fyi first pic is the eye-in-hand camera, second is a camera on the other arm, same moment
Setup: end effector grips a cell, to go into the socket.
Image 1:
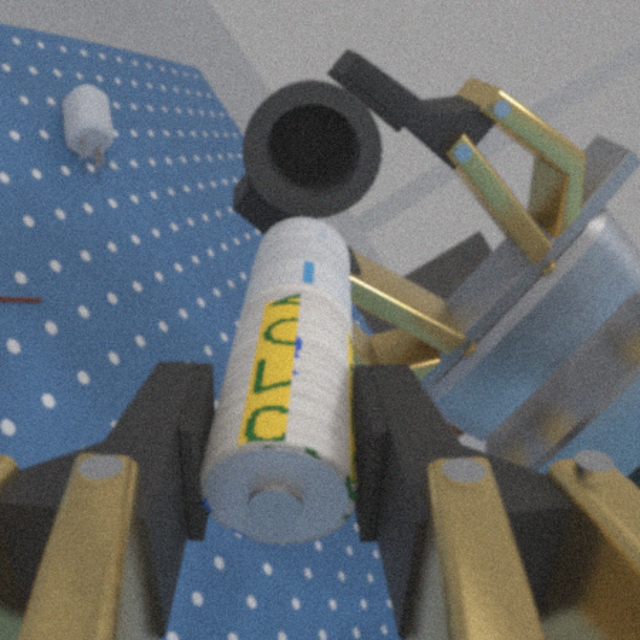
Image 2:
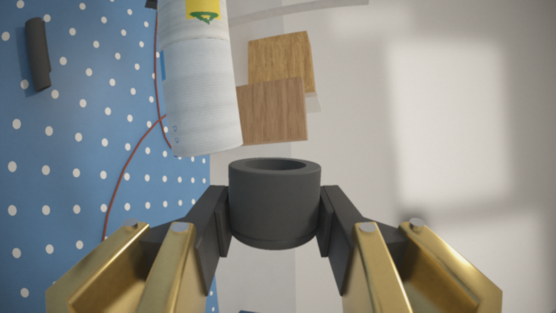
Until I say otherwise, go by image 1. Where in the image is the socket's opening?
[312, 151]
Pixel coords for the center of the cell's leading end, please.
[303, 259]
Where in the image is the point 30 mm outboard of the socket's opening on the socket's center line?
[314, 174]
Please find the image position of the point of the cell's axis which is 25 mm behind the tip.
[296, 317]
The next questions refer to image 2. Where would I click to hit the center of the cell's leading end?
[208, 149]
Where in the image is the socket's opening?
[274, 164]
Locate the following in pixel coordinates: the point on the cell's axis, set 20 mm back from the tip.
[198, 82]
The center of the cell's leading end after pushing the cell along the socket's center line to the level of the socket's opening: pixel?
[208, 170]
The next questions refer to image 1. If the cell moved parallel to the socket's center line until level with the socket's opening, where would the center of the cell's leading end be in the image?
[303, 250]
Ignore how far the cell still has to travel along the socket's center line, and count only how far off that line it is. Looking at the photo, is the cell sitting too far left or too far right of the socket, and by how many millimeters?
Too far left, 2.1 mm
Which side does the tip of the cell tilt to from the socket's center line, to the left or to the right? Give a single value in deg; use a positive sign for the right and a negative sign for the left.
3
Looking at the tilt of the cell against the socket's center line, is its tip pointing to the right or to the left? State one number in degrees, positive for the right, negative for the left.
3
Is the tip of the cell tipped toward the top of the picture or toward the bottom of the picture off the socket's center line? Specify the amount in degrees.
8° up
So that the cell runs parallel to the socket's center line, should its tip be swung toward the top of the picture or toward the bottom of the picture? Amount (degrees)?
8° down
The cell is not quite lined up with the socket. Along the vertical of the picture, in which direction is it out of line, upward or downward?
Downward
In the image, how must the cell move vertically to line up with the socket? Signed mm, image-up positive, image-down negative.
+23.8 mm
